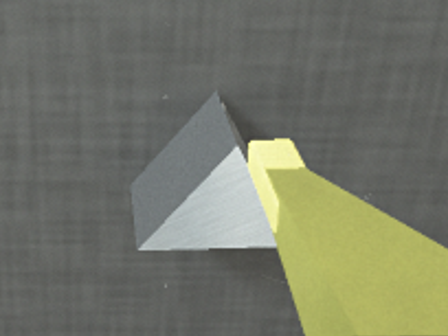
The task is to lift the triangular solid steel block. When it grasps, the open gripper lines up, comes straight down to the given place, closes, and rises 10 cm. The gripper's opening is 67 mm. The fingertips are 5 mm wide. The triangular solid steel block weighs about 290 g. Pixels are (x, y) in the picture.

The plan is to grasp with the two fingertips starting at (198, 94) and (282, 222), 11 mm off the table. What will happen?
It's held firmly, and lifts cleanly.
